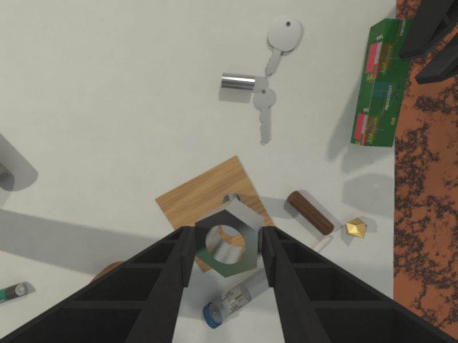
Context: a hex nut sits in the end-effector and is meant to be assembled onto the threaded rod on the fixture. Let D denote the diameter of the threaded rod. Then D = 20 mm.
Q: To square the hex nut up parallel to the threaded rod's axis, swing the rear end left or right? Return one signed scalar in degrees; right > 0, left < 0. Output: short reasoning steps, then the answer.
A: Leading end at [235, 229]
10 mm back along its center line: [229, 238]
If it were straight, that would be at [235, 238]
The difference has a component of 6.0 px left
At about 1.95 px/mm, that's 6.0 / 1.95 = 3.1 mm
Its rear end leans asin(3.1 / 10) = 18° that way, so its leading end points right
Answer: 18

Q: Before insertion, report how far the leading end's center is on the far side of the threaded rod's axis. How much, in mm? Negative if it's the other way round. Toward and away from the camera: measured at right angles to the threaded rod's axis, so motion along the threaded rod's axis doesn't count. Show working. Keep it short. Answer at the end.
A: Leading end at [235, 229], threaded rod at [232, 225]
Gap along the axis ≈ 59.5 mm
Pushed straight on, it lands at [233, 194]
Its miss has a component of 31.5 px towards the camera
Scale that way ≈ 1.15 px/mm
Offset = 31.5 / 1.15 = 27.4 mm
Answer: -27.4

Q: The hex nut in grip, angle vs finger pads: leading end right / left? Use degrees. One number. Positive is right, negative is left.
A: 18
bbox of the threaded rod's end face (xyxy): [221, 215, 243, 235]
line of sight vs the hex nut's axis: 31°
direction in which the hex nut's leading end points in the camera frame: [0.31, -0.21, 0.93]
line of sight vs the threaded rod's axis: 27°
